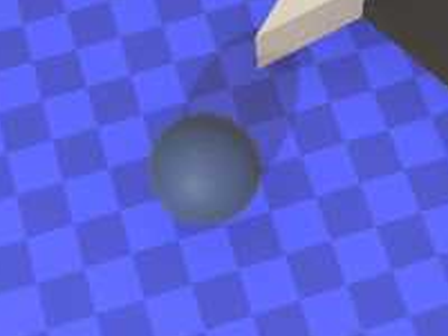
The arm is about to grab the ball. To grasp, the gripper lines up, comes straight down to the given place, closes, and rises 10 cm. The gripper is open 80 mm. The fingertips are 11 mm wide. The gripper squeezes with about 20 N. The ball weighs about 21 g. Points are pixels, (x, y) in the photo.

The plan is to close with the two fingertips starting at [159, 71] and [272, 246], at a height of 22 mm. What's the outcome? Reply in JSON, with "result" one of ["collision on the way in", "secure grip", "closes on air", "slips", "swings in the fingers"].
{"result": "secure grip"}
